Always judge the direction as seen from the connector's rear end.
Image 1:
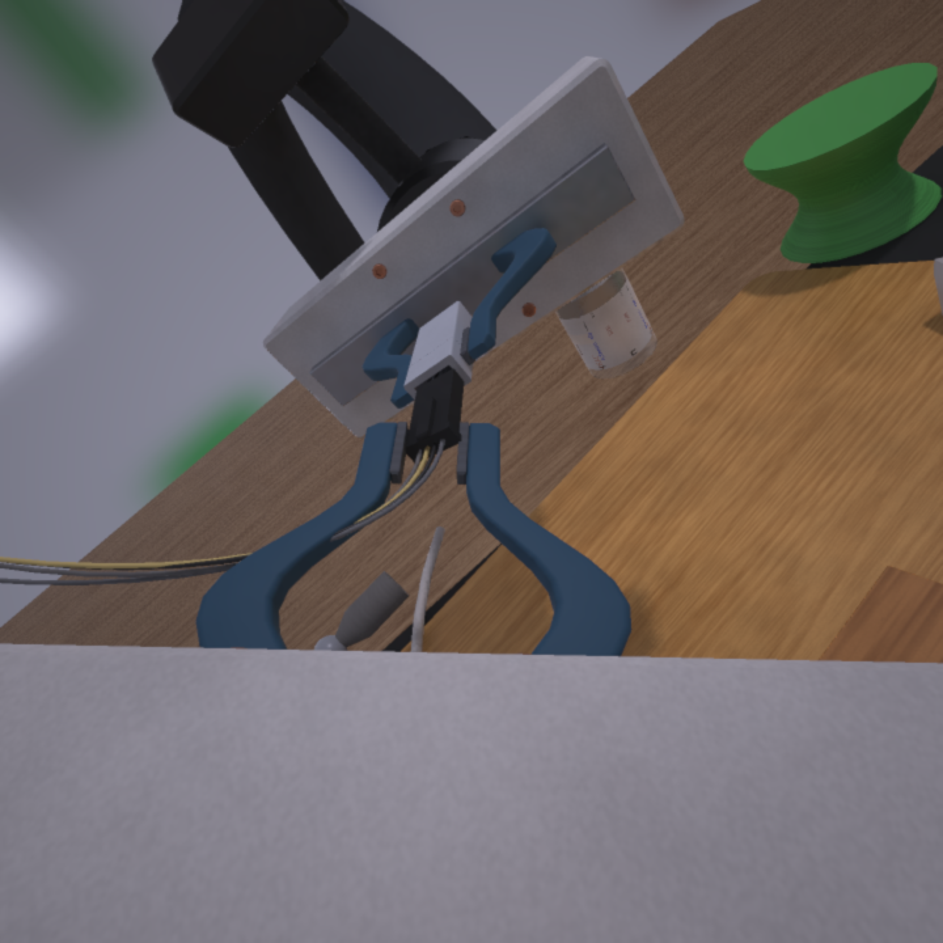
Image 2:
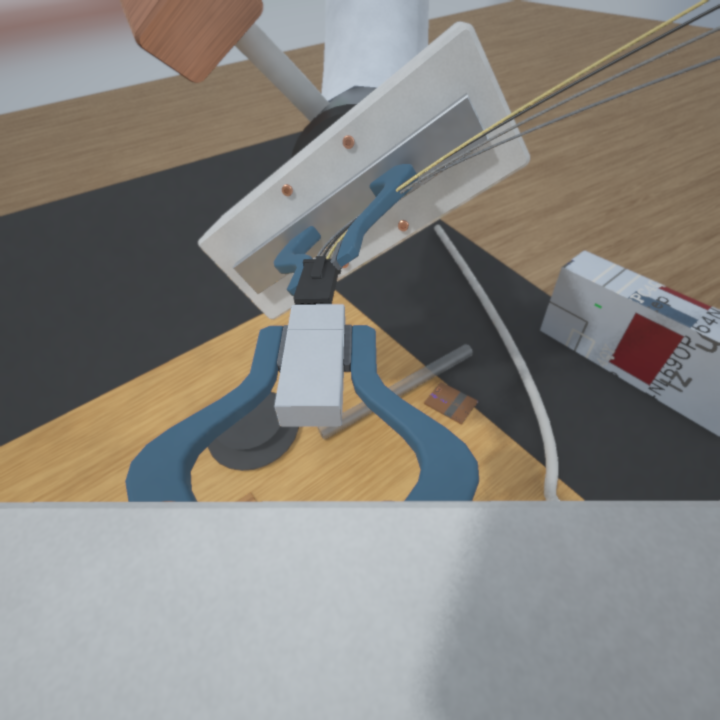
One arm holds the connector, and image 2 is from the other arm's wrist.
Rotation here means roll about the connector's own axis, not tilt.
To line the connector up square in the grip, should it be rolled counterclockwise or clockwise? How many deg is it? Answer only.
clockwise, 32°
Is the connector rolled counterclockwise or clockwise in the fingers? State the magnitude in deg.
counterclockwise, 32°
